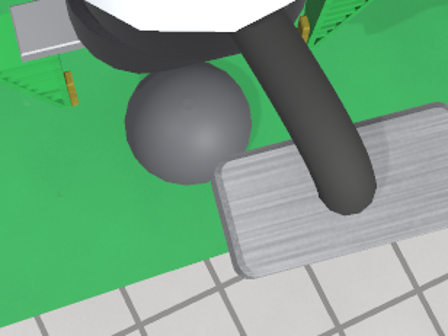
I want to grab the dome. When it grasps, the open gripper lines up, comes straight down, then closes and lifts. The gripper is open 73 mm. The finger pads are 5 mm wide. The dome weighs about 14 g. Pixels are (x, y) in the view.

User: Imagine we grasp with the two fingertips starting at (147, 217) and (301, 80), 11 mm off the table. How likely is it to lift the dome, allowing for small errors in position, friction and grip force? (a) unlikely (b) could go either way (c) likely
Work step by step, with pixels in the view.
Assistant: Way in: clear.
The fingers overlap it by 6 mm from their tips.
They meet a corner or a slope.
That's too steep for friction to hold.
Answer: a
